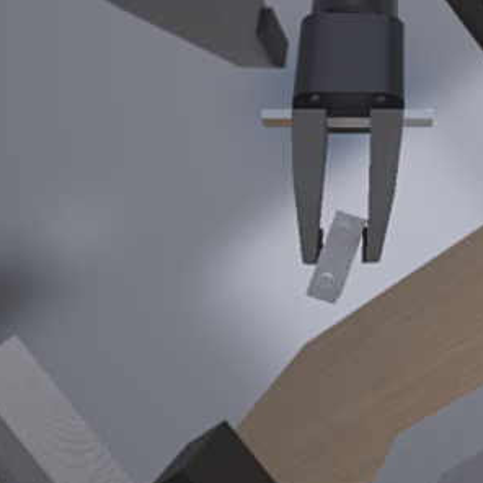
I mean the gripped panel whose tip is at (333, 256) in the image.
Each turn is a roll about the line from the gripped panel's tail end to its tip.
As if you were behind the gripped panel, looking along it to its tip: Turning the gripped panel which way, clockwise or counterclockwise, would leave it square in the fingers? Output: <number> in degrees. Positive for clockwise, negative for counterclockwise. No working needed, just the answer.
+18.5
